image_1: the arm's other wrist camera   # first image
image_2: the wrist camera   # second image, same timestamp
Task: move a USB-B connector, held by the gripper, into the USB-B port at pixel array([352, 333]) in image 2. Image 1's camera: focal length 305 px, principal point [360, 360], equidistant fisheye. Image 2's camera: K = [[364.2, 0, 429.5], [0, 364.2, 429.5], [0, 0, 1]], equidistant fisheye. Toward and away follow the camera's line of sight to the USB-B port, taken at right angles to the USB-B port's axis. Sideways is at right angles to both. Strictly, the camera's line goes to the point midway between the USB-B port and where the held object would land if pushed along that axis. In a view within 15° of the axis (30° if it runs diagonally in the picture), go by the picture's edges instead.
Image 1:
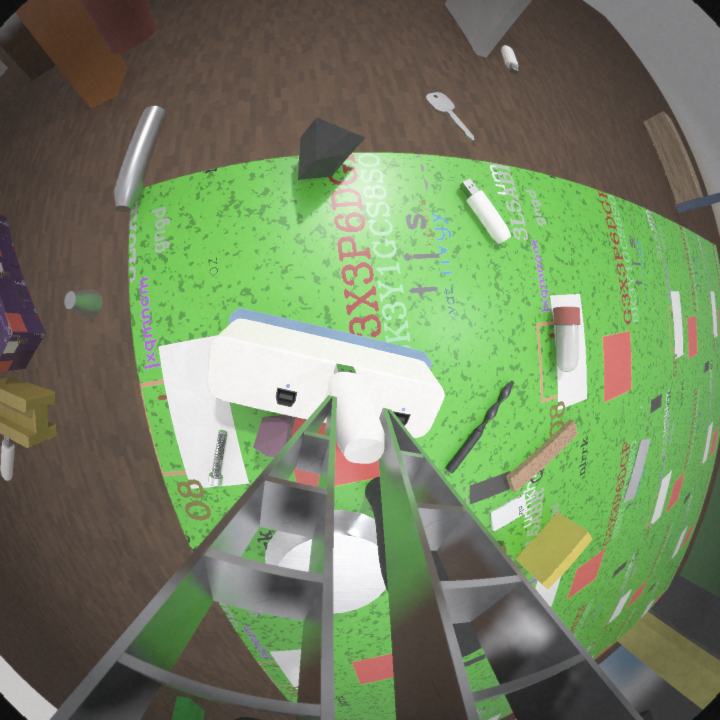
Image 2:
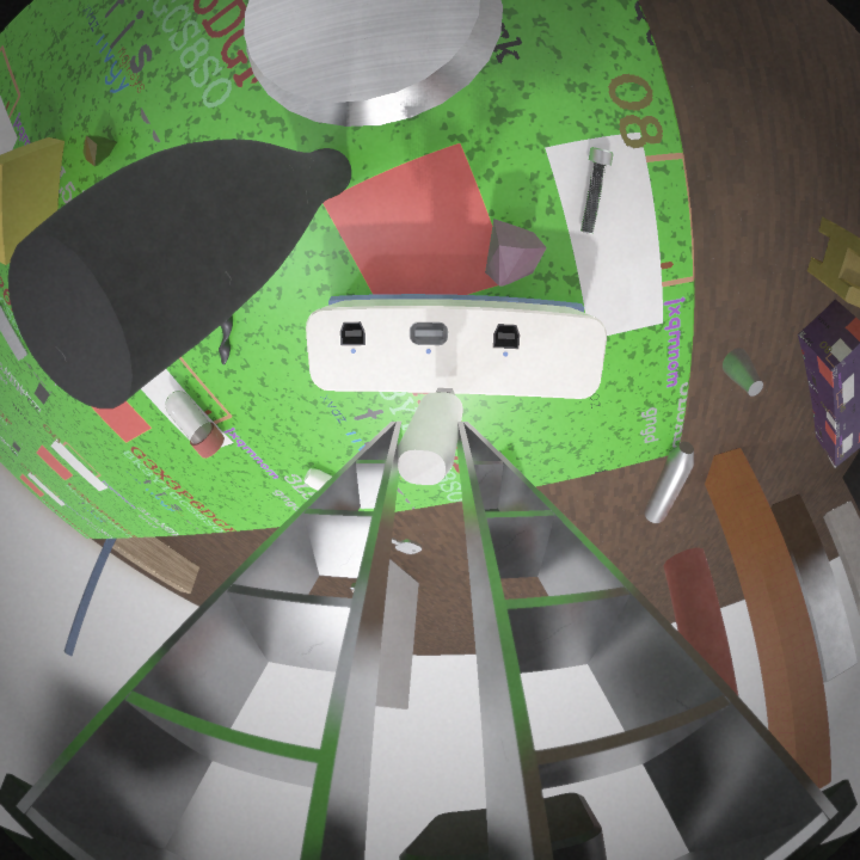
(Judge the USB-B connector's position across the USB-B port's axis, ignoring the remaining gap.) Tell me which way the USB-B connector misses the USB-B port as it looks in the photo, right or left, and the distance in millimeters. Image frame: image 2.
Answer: Right, 42 millimeters
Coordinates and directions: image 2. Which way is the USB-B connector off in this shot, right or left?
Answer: It's off to the right.
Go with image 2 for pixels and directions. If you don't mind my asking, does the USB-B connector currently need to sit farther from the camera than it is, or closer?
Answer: closer
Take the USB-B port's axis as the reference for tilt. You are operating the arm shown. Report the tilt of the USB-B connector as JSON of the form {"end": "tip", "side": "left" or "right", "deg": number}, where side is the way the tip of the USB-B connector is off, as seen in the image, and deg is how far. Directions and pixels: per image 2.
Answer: {"end": "tip", "side": "right", "deg": 5}
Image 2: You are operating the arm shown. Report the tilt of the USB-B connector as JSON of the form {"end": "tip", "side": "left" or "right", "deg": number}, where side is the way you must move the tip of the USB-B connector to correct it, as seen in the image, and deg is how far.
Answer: {"end": "tip", "side": "left", "deg": 5}
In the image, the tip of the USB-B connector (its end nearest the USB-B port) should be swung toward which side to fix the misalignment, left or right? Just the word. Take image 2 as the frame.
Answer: left
